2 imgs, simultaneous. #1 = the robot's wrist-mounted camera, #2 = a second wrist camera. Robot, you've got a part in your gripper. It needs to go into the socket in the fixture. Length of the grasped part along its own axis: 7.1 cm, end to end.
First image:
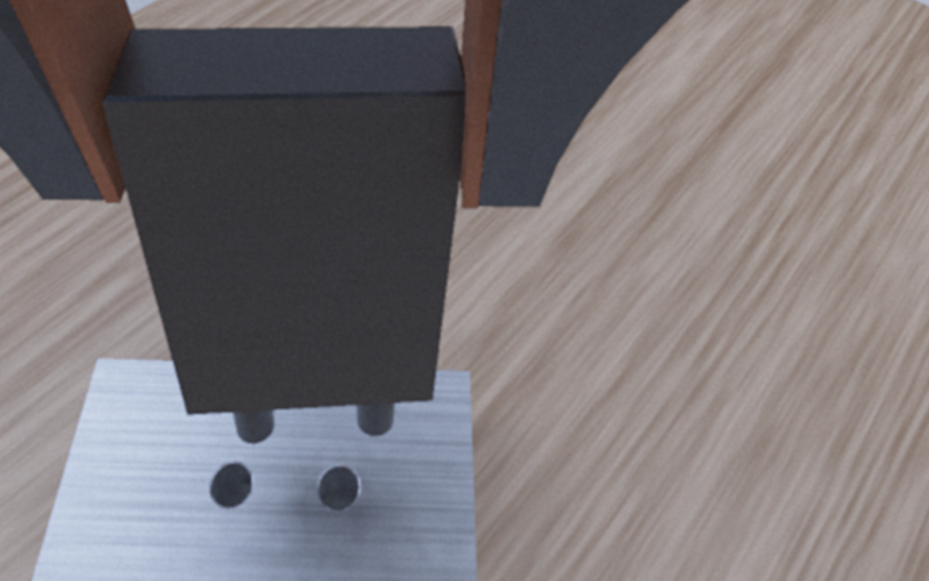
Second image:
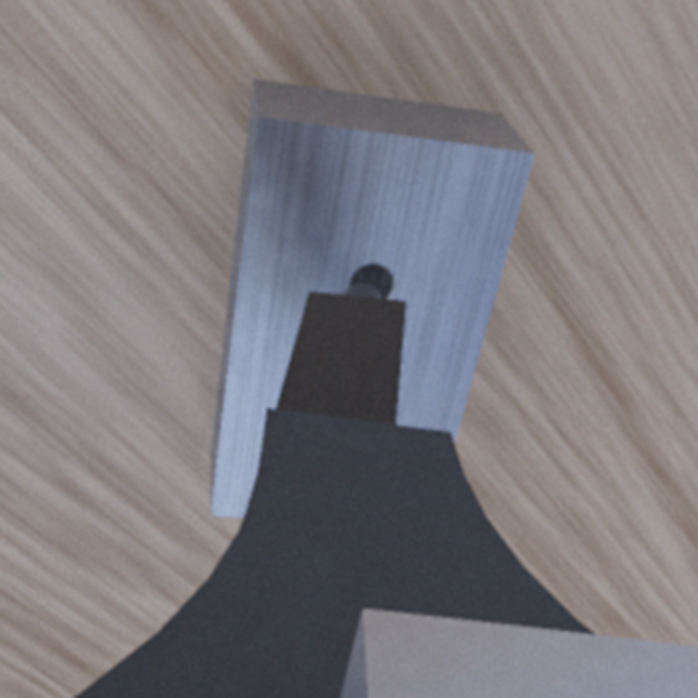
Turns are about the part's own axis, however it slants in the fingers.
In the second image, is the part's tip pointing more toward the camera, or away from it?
away
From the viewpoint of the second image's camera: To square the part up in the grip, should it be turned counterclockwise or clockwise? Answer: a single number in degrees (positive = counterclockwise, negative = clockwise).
-6
